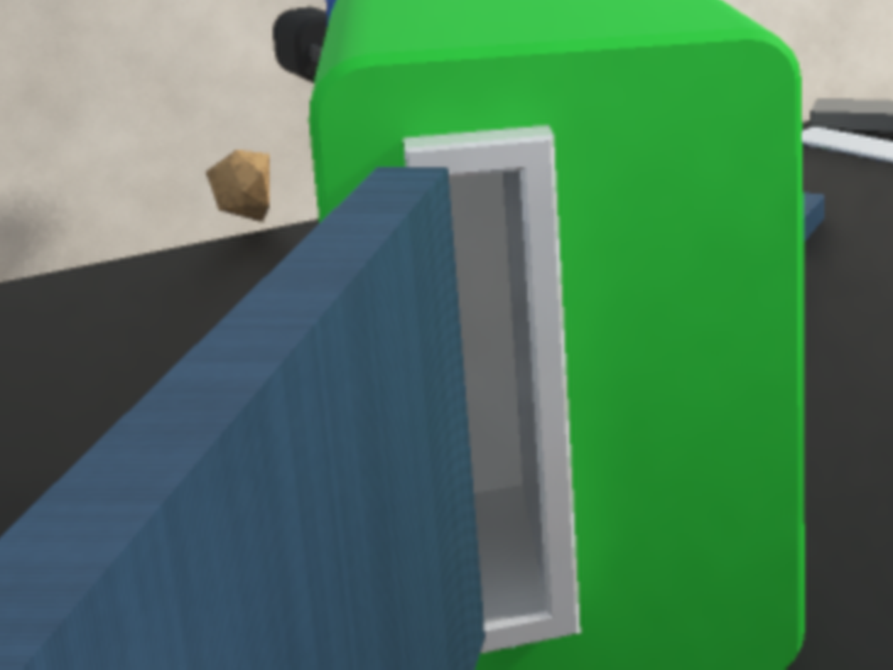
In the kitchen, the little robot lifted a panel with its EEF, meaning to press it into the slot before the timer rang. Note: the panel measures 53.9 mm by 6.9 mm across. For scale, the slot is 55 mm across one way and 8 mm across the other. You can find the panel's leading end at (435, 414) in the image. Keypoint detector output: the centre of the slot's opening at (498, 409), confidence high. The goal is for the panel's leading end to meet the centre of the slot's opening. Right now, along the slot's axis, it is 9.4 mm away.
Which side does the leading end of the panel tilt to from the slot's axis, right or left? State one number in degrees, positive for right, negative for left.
18
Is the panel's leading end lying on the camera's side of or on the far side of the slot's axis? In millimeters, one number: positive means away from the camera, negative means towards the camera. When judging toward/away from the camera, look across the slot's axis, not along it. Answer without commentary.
-5.8
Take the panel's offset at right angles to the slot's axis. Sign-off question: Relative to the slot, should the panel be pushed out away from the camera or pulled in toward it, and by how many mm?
Out away from the camera, 5.8 mm
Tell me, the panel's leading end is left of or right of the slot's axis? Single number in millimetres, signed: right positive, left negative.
-6.6
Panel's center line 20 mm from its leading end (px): (369, 533)
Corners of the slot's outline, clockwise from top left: (443, 179), (520, 172), (547, 614), (478, 628)
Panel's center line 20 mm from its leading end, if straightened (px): (443, 522)
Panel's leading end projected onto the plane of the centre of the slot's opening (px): (432, 373)
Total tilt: 18°
